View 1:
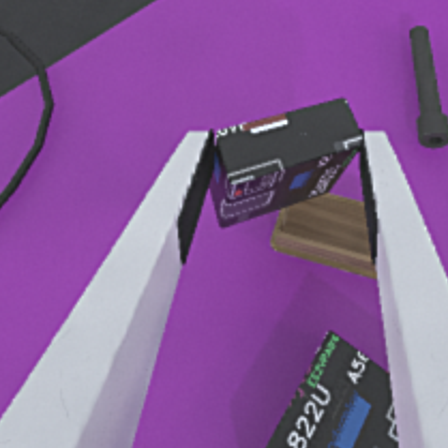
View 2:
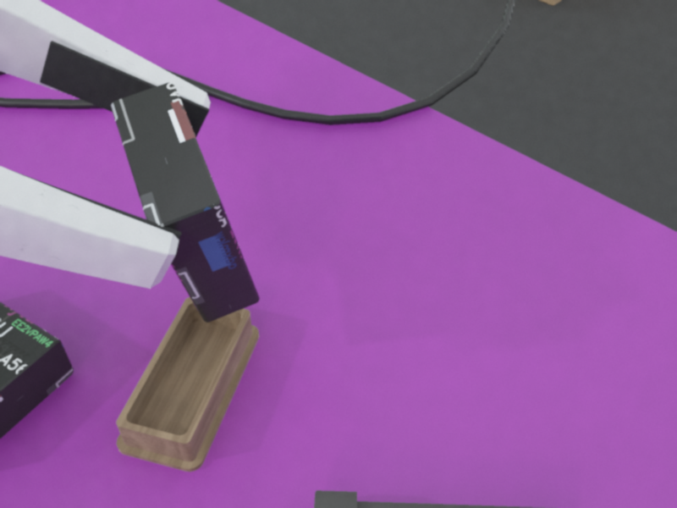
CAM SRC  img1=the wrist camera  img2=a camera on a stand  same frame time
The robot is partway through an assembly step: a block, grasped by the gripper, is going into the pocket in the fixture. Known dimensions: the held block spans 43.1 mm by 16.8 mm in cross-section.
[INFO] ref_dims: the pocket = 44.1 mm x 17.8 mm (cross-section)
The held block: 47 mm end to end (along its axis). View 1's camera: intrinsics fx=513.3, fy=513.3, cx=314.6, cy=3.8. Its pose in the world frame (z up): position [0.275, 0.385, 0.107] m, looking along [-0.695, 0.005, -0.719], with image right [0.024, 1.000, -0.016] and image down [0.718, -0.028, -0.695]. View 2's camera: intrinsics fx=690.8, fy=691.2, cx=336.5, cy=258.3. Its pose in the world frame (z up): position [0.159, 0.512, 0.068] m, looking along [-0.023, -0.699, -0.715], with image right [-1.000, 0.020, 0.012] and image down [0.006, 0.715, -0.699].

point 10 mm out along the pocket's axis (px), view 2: [182, 342]
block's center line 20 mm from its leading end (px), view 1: [279, 169]
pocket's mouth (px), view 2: [187, 363]
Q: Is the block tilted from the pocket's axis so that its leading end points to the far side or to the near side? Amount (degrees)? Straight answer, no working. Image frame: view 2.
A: 11 deg to the far side
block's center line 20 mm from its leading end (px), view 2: [193, 215]
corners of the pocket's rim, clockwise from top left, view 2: [190, 301], [243, 313], [184, 437], [123, 421]
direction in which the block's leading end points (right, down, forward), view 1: [-0.21, 0.60, 0.77]
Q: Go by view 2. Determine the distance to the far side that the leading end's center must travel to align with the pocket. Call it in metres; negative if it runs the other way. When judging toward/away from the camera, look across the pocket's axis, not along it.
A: -0.0229
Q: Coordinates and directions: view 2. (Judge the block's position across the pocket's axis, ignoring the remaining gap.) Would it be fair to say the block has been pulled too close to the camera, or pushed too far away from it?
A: pushed
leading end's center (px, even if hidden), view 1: [270, 187]
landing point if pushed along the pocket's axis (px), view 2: [218, 297]
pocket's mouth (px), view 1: [339, 223]
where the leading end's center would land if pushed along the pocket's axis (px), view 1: [274, 209]
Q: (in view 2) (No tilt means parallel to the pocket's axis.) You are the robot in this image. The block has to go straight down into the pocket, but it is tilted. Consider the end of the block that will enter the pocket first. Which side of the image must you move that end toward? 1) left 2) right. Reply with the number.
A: 1
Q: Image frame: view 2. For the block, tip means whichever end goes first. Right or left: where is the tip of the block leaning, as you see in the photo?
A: right
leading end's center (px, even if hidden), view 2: [211, 254]
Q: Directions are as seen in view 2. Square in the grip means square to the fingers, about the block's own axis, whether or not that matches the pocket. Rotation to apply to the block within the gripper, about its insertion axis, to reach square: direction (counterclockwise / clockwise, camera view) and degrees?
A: clockwise, 21°
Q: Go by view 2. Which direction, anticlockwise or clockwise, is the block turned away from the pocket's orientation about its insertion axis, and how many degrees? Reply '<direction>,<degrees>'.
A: anticlockwise,37
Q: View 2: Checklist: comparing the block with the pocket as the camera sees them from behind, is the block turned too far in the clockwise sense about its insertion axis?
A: No
